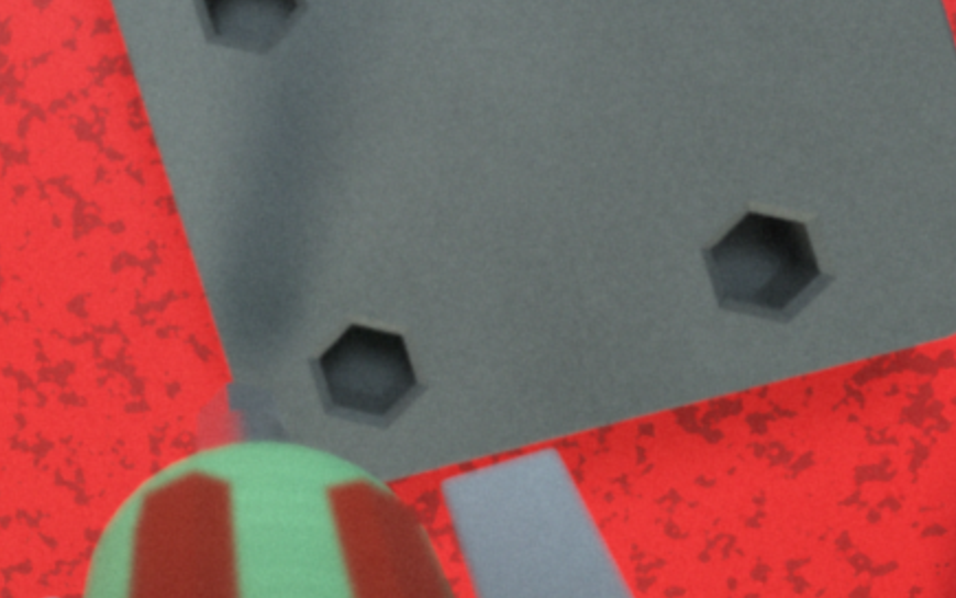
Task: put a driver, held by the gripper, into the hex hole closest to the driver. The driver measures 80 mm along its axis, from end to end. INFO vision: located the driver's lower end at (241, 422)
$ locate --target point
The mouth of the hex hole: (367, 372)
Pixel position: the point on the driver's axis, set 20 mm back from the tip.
(250, 496)
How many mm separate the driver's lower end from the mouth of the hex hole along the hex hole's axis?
Unclear when looking along the axis: roughly 0 to 17 mm. A side view would help.
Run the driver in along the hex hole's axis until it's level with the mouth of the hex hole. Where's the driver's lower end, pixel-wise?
(244, 411)
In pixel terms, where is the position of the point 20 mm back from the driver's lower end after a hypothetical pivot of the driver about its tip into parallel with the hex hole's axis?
(227, 476)
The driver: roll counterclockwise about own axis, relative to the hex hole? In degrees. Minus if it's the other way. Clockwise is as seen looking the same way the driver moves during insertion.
2.5
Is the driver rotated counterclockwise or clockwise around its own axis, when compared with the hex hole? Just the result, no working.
counterclockwise
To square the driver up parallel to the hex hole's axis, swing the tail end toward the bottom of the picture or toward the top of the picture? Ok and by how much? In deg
4.9° up
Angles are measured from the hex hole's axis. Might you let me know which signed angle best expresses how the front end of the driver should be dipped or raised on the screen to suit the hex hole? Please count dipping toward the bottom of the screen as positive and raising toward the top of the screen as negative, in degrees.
+4.9°
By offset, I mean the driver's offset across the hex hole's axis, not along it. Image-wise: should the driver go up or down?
Up
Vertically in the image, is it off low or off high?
Low
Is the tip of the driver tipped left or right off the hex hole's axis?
left
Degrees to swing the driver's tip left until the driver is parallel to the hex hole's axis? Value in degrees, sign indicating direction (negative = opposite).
-5.7
